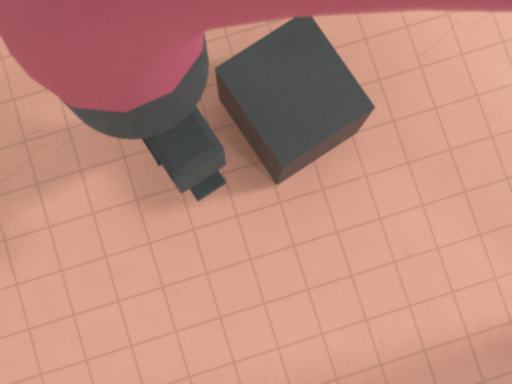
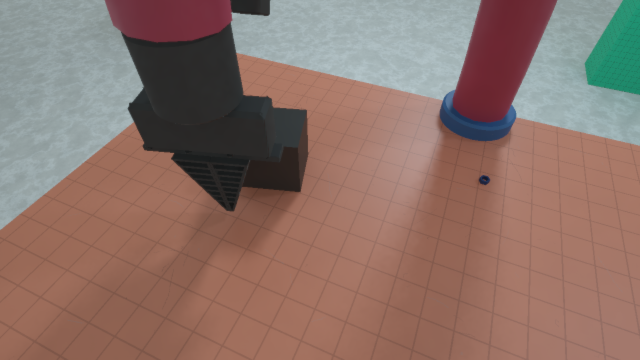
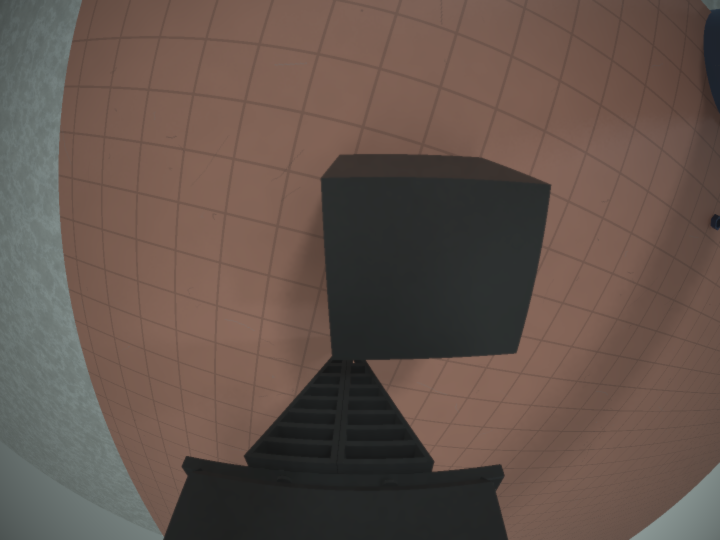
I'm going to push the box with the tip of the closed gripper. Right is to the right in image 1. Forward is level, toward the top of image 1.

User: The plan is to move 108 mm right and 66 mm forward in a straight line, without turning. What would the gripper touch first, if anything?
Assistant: The box
